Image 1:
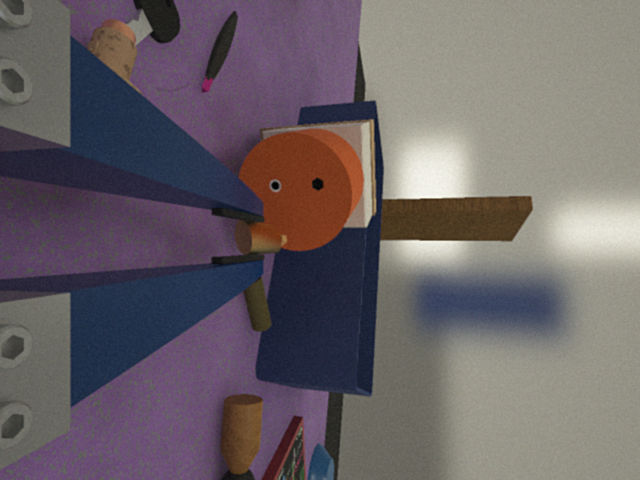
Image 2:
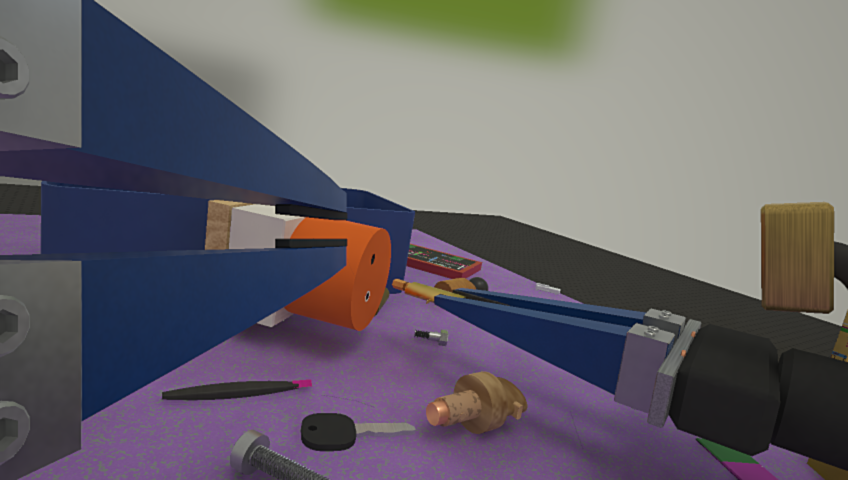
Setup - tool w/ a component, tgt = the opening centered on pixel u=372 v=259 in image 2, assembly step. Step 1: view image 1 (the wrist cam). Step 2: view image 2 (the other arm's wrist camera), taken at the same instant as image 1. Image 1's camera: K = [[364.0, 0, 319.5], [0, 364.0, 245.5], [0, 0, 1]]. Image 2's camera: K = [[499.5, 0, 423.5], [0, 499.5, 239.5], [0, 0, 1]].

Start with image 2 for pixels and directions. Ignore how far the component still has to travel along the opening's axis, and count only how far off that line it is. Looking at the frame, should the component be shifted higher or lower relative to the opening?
Higher

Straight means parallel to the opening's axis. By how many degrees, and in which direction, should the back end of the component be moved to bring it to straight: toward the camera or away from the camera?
20°, away from the camera

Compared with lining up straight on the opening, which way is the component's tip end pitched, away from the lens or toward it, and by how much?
Away from the lens, 20°

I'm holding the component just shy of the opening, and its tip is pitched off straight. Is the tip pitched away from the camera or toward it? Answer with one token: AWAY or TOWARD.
AWAY

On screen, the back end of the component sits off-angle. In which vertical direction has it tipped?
Down

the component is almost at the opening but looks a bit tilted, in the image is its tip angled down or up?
its tip is angled up.

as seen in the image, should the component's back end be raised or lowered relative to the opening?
it should be raised.

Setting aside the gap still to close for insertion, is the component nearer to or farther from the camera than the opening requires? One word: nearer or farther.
farther

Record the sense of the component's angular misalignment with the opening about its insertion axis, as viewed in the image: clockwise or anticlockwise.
anticlockwise

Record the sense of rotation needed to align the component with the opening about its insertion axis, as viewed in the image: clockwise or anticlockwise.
clockwise
